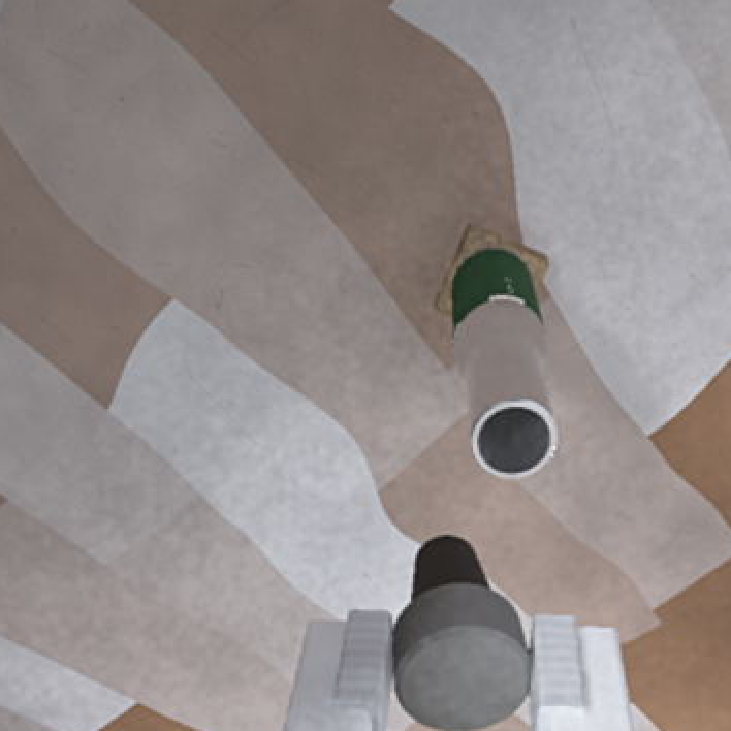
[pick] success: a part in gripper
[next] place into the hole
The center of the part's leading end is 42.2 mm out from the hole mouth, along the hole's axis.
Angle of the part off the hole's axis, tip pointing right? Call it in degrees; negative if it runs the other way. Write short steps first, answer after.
Tip at (445, 562)
30 mm back along its center line: (459, 651)
If it were straight, that would be at (447, 659)
The difference has a component of 13.0 px right
At about 5.55 px/mm, that's 13.0 / 5.55 = 2.3 mm
Its back end leans asin(2.3 / 30) = 4° that way, so its tip points left
Answer: -4
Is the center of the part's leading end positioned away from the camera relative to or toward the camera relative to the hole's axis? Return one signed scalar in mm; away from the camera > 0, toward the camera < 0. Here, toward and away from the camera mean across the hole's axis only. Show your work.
Tip at (445, 562), hole at (513, 441)
Gap along the axis ≈ 42.2 mm
Pushed straight in, it lands at (444, 461)
Its miss has a component of 13.8 px away from the camera
Scale that way ≈ 3.71 px/mm
Offset = 13.8 / 3.71 = 3.7 mm
Answer: +3.7
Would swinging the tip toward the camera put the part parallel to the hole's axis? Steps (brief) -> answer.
If it were straight, the part would be seen about 36° from end-on
It's seen about 32° from end-on
Its back end leans 36 - 32 = 4° toward the camera, so its tip points away from the camera
Answer: Yes
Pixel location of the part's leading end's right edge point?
(476, 558)
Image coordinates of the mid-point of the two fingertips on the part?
(461, 639)
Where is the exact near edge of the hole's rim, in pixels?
(512, 406)
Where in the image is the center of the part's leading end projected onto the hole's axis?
(528, 540)
